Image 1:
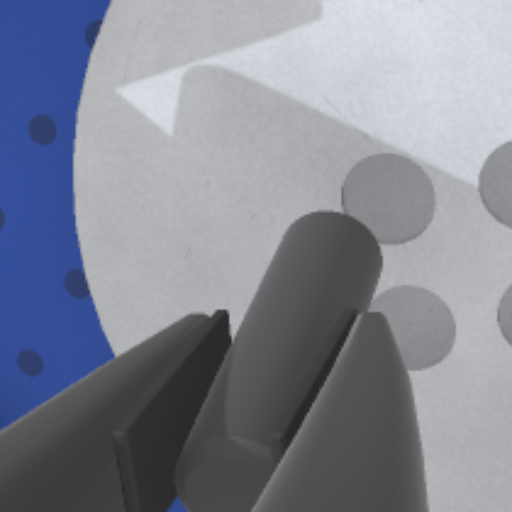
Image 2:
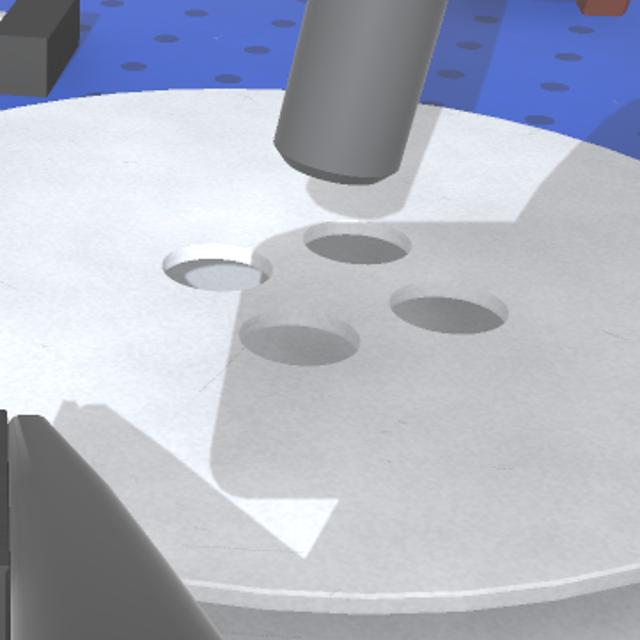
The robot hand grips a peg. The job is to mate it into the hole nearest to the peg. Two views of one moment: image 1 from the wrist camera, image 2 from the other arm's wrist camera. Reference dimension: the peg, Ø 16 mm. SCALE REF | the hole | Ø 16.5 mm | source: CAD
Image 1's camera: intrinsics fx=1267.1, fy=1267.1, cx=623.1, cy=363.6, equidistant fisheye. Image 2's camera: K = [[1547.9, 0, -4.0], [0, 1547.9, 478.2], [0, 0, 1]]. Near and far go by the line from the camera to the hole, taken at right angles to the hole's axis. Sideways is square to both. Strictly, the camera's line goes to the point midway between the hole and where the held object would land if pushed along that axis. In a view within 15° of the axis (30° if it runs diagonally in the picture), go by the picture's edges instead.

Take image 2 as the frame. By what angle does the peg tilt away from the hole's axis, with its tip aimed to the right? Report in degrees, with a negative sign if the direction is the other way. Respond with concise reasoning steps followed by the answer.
Tip at [332, 166]
10 mm back along its center line: [353, 89]
If it were straight, that would be at [341, 89]
The difference has a component of 11.8 px to the right
At about 8.34 px/mm, that's 11.8 / 8.34 = 1.4 mm
Its tail end leans asin(1.4 / 10) = 8° that way, so its tip points to the left
So: -8

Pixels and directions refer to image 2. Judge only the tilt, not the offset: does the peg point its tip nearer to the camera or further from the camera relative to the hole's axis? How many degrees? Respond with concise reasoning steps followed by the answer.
If it were straight, the peg would be seen about 69° from end-on
It's seen about 73° from end-on
Its tail end leans 73 - 69 = 4° further from the camera, so its tip points nearer to the camera
So: 4° nearer

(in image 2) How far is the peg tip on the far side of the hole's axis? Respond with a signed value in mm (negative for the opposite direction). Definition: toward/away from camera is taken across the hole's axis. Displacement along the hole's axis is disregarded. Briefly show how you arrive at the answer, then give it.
Image 2: tip at [332, 166], hole at [299, 337]
Image 1: tip at [333, 252], hole at [388, 199]
Let g be the gap along the axis, d the offset away from image 2's camera, and s the offset to the right in image 2
s ≈ 1.8 mm
In image 2 it looks 21.6 mm out along the axis: 0.89 g + 0.46 d = 21.6
In image 1 it looks -3.3 mm across the axis (right is positive): 1.0 d + 0.08 s = -3.3
Solving: g = 26.0 mm, d = -3.4 mm
So: -3.4

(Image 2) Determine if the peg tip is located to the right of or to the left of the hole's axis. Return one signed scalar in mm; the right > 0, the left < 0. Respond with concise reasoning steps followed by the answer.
Tip at [332, 166], hole at [299, 337]
Gap along the axis ≈ 26.1 mm
Pushed straight in, it lands at [311, 349]
Its miss has a component of 13.8 px to the right
Scale that way ≈ 7.49 px/mm
Offset = 13.8 / 7.49 = 1.8 mm
So: 1.8
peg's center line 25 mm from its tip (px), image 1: [296, 342]
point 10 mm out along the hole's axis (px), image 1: [377, 218]
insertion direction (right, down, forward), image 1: [0.00, -0.42, 0.91]
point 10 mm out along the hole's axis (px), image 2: [306, 270]
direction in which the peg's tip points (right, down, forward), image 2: [-0.14, 0.85, 0.51]
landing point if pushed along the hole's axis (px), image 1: [365, 200]

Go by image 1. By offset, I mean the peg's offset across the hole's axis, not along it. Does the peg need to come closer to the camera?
Yes.

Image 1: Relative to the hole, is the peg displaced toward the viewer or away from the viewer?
Away from the viewer

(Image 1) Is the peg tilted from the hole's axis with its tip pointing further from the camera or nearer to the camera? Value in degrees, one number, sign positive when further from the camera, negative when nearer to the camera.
-8

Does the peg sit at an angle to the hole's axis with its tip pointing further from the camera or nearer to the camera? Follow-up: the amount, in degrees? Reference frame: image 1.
8° nearer
